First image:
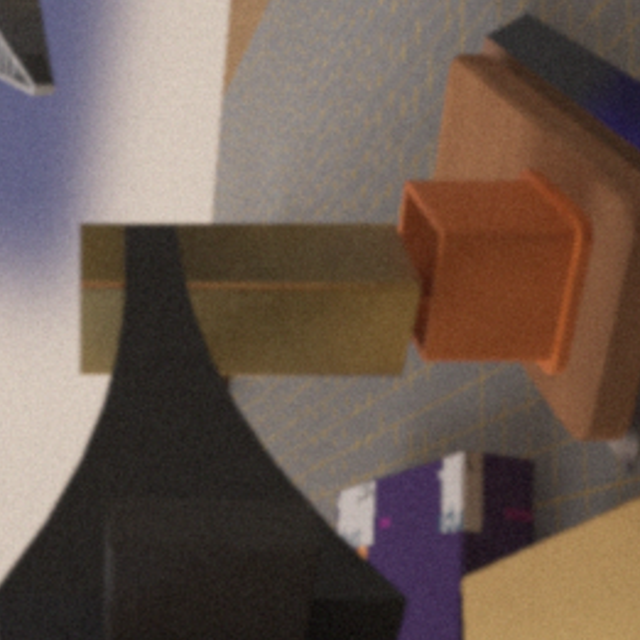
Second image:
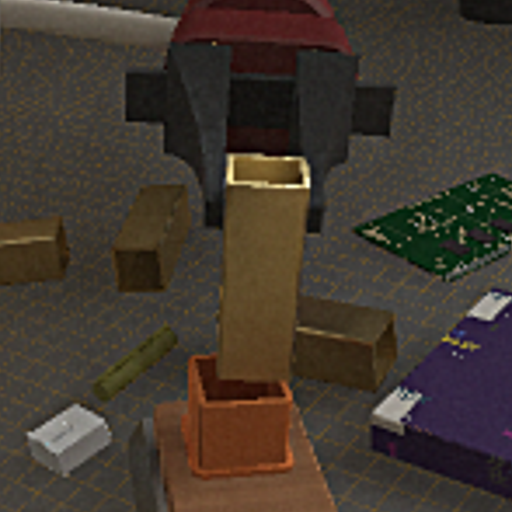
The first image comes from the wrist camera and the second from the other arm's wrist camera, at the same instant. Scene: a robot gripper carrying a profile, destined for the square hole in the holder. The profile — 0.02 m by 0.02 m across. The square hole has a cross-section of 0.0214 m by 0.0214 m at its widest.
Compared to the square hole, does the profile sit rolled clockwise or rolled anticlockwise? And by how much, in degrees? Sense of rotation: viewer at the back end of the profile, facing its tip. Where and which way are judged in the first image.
10 deg clockwise

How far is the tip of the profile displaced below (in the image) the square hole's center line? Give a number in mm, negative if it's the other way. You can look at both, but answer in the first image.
5.4

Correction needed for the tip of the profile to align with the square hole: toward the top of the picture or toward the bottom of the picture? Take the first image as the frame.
Up

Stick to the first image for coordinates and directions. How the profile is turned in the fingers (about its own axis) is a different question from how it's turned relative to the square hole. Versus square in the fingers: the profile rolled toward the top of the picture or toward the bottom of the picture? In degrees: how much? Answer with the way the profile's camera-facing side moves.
0 deg

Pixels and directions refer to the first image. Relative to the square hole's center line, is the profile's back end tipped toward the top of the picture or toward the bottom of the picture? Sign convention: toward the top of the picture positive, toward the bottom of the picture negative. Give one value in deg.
0

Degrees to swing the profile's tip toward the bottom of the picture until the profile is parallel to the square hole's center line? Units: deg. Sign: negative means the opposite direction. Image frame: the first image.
0

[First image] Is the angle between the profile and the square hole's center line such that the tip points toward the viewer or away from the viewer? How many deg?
0 deg

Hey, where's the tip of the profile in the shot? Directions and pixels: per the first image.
[397, 299]

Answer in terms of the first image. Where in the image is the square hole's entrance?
[414, 268]

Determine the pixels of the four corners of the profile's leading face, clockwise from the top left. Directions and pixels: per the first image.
[394, 219], [421, 286], [401, 380], [377, 310]

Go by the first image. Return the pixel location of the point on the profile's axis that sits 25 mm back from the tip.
[253, 298]

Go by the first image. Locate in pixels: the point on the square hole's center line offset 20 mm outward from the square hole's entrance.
[300, 268]

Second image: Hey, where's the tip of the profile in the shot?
[253, 360]

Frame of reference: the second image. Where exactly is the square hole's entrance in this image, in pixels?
[239, 377]

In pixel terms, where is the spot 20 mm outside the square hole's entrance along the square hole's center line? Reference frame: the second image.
[243, 313]

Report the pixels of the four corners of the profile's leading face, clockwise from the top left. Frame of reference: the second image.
[217, 339], [288, 342], [291, 382], [216, 379]

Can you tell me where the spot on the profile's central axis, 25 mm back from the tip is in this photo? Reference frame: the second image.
[259, 279]

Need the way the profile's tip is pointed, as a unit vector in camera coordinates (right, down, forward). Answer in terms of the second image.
[-0.12, 0.83, 0.55]

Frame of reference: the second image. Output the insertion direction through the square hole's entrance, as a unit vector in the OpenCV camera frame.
[-0.12, 0.83, 0.55]

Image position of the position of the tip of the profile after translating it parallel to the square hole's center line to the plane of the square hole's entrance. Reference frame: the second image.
[253, 370]

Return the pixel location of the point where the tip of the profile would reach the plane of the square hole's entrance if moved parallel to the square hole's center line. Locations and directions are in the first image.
[416, 299]
